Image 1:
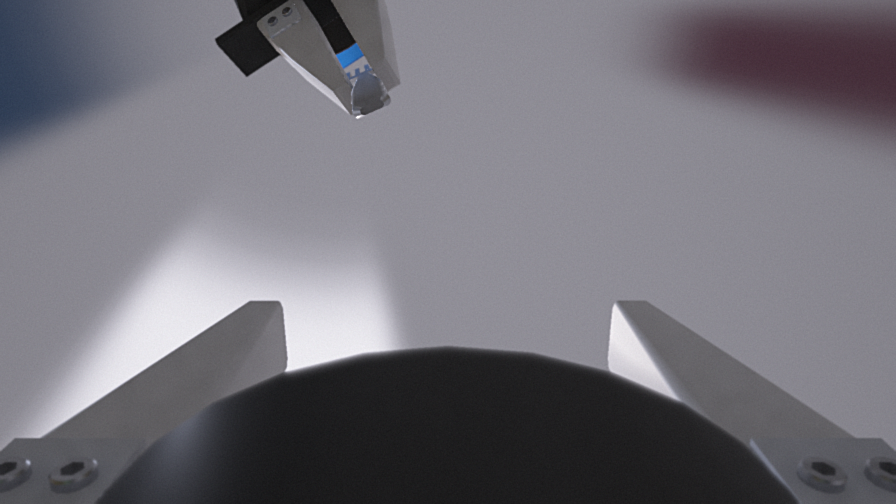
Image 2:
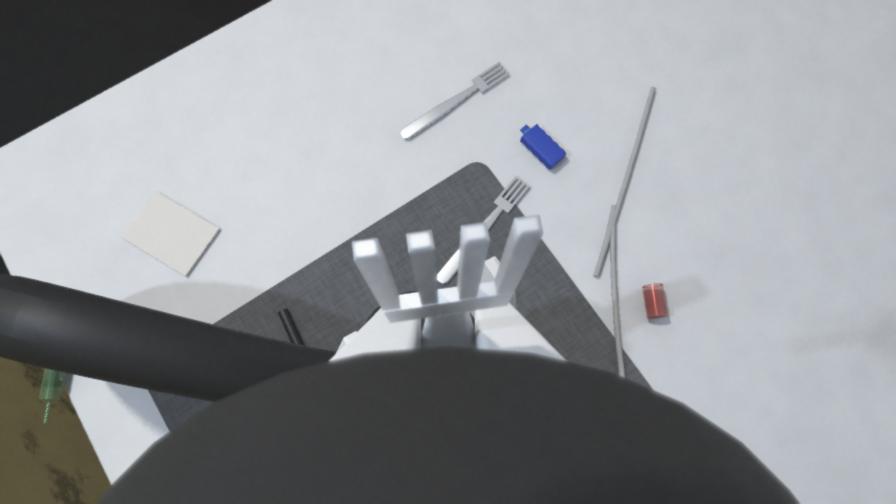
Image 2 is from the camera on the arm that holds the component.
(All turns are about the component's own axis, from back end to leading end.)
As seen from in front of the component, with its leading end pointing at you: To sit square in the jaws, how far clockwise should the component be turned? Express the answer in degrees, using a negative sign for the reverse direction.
-8.6

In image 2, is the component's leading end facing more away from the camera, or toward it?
away

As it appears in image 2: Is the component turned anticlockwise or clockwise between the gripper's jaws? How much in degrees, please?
anticlockwise, 8.6 degrees

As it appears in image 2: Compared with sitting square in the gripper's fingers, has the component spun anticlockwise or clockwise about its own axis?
anticlockwise

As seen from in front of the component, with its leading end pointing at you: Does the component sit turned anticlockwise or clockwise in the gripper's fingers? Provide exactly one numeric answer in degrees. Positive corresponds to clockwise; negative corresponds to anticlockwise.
+8.6
